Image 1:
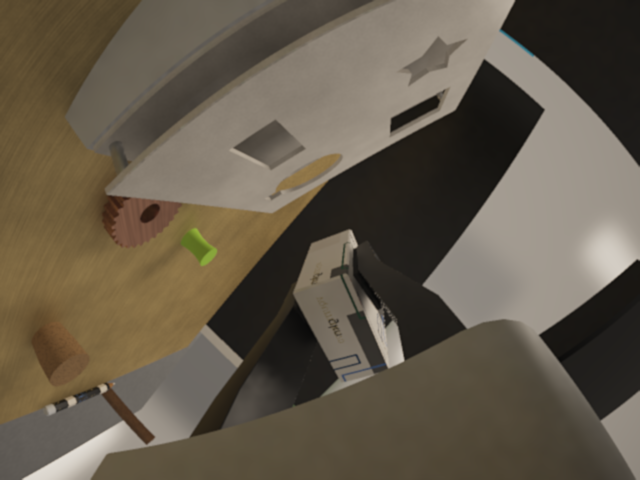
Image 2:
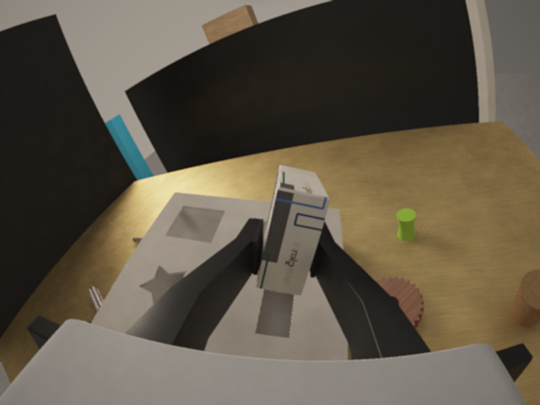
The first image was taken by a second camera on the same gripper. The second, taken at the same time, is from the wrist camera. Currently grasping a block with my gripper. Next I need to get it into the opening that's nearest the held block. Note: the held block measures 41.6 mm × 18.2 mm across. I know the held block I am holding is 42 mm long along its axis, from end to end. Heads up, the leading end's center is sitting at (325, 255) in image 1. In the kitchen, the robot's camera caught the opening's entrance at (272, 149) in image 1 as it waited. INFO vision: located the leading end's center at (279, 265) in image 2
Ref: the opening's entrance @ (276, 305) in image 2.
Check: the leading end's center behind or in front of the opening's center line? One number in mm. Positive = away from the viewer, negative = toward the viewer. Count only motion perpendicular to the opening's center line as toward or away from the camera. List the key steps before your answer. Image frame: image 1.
Image 1: leading end at (325, 255), opening at (272, 149)
Image 2: leading end at (279, 265), opening at (276, 305)
Let g be the gap along the axis, d the offset away from image 1's camera, and s the offset to the right in image 1
s ≈ -1.6 mm
In image 1 it looks 41.6 mm out along the axis: 0.93 g + 0.37 d = 41.6
In image 2 it looks 18.3 mm out along the axis: 0.52 g + 0.82 d + 0.21 s = 18.3
Solving: g = 47.7 mm, d = -7.5 mm
Answer: -7.5
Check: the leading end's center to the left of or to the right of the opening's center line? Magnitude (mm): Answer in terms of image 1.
1.6 mm left
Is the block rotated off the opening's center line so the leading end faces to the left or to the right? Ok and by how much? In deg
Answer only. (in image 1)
4 degrees right
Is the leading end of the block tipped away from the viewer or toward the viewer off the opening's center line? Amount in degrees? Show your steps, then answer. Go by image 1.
If it were straight, the block would be seen about 89° from end-on
It's seen about 109° from end-on
Its tail end leans 109 - 89 = 20° away from the viewer, so its leading end points toward the viewer
Answer: 20 degrees toward
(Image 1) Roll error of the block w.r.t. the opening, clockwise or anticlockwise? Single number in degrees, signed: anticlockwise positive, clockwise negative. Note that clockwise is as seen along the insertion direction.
3
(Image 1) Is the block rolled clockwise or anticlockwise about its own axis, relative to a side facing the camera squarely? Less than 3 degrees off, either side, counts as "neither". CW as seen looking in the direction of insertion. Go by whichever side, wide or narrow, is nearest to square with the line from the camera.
anticlockwise
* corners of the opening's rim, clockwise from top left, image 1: (228, 150), (275, 119), (306, 148), (270, 170)
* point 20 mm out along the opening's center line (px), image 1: (295, 190)
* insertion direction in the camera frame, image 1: [-0.48, -0.88, 0.06]
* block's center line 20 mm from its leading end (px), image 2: (289, 227)
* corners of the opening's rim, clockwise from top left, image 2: (266, 276), (295, 279), (289, 338), (254, 333)
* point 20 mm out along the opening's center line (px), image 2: (278, 286)
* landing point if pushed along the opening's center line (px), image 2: (275, 316)
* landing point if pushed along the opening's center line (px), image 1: (265, 144)
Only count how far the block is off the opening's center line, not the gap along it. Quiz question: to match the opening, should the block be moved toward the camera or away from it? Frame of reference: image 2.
Away from it
